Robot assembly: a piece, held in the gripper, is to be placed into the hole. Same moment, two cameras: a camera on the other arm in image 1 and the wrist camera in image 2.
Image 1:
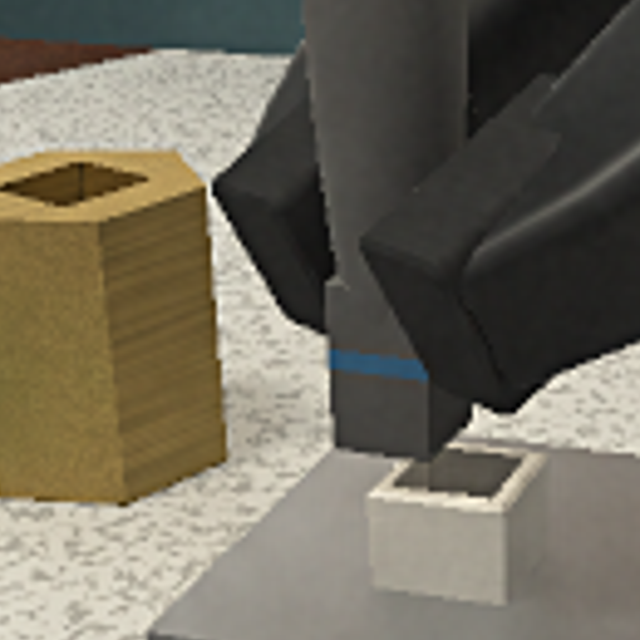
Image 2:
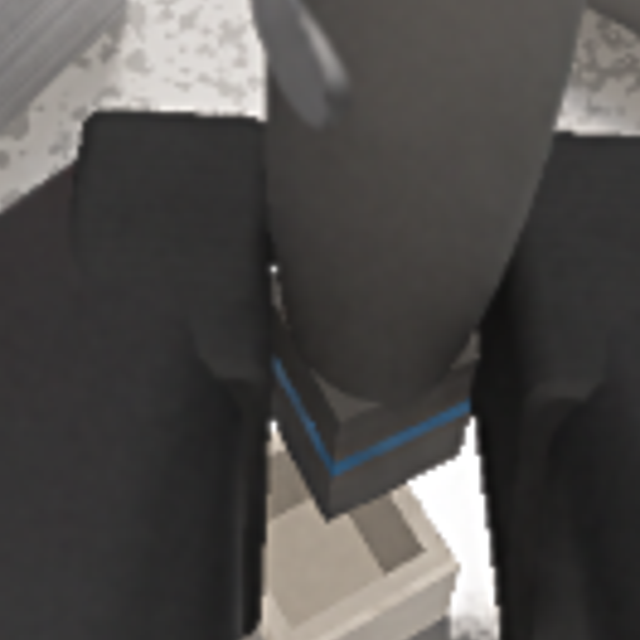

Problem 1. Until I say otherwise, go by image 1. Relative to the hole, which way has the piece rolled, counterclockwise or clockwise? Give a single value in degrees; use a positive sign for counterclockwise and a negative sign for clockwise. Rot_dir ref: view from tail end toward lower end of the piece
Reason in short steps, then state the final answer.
Across its lower end, its midline runs from (358, 430) to (448, 443)
Matched to the hole, that would run from (357, 432) to (450, 442)
So it's rolled about 3° clockwise
Answer: -3

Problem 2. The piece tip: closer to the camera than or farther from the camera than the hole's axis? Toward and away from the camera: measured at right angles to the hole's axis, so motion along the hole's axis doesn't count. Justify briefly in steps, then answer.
Image 1: lower end at (403, 437), hole at (459, 471)
Image 2: lower end at (355, 424), hole at (317, 519)
Let g be the gap along the axis, d the offset away from image 1's camera, and s the offset to the right in image 1
s ≈ -4.2 mm
In image 1 it looks 2.7 mm out along the axis: 0.91 g + 0.41 d + 0.01 s = 2.7
In image 2 it looks 1.3 mm across the axis (right is positive): 0.87 d - 0.49 s = 1.3
Solving: g = 3.4 mm, d = -0.9 mm
Answer: Closer

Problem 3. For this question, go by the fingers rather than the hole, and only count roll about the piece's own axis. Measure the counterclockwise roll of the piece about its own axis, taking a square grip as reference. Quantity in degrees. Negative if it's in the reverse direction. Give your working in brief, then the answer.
Across its lower end, its midline runs from (358, 430) to (448, 443)
Square in the fingers, that would run from (373, 422) to (433, 452)
So it's rolled about 29° counterclockwise
Answer: 29

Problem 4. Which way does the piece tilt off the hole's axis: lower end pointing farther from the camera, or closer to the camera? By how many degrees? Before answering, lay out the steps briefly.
If it were straight, the piece would be seen about 67° from end-on
It's seen about 67° from end-on
Its tail end leans 67 - 67 = 0°
Answer: 0°
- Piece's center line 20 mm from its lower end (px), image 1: (392, 183)
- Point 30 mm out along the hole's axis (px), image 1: (448, 86)
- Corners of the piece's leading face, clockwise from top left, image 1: (336, 449), (379, 413), (468, 425), (428, 463)
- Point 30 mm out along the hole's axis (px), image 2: (352, 257)
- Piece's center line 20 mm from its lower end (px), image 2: (383, 247)
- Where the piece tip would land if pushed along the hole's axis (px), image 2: (351, 449)
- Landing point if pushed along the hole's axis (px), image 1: (404, 477)

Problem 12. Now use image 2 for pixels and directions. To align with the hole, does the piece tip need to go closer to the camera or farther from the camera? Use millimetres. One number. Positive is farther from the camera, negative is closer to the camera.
-4.1

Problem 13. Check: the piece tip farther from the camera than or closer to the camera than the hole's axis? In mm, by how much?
4.1 mm farther
